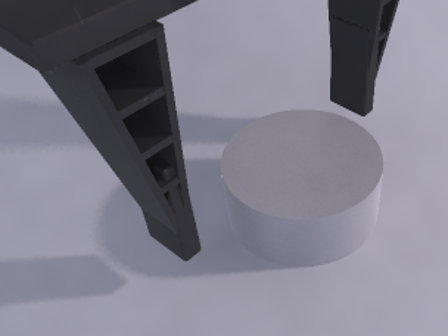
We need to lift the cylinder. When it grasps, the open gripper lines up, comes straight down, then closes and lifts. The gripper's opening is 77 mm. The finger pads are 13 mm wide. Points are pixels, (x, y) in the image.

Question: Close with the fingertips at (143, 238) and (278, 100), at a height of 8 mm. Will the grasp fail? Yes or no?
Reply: Yes
